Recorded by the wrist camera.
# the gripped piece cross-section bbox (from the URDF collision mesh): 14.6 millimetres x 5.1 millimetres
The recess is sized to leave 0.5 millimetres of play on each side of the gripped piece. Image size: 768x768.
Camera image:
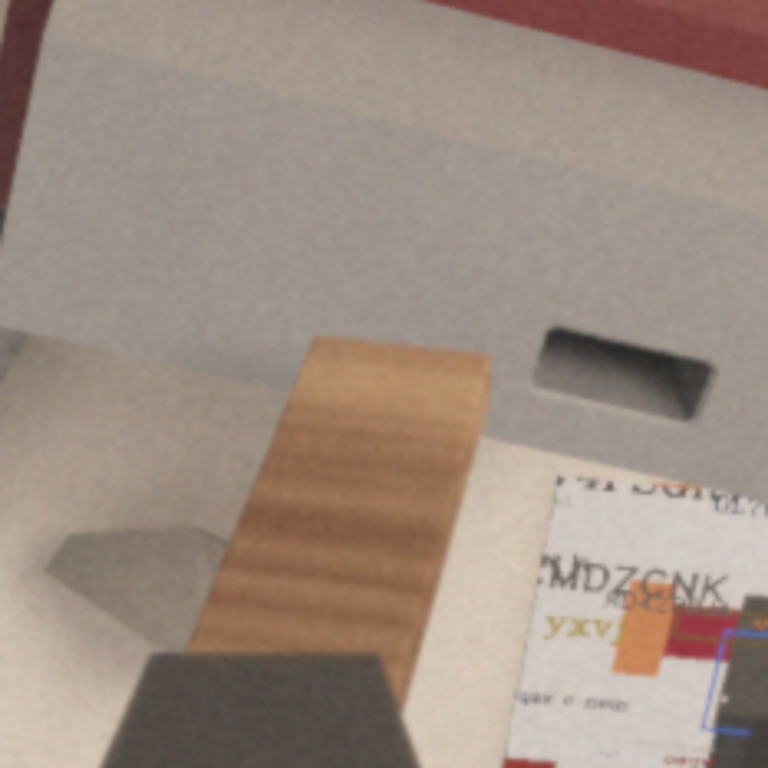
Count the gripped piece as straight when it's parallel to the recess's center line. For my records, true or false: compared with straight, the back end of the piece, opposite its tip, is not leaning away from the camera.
False

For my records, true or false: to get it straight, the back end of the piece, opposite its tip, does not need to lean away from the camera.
True

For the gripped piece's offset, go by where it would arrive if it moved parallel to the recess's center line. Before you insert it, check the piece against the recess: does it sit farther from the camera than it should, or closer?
Closer

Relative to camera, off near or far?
Near

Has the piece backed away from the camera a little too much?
No

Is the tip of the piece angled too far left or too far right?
Too far right

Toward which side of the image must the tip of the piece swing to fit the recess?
Left

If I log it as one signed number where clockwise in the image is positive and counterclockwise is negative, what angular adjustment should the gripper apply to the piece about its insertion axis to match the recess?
14.8°

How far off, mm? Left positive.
18 mm

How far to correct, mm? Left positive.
-18 mm
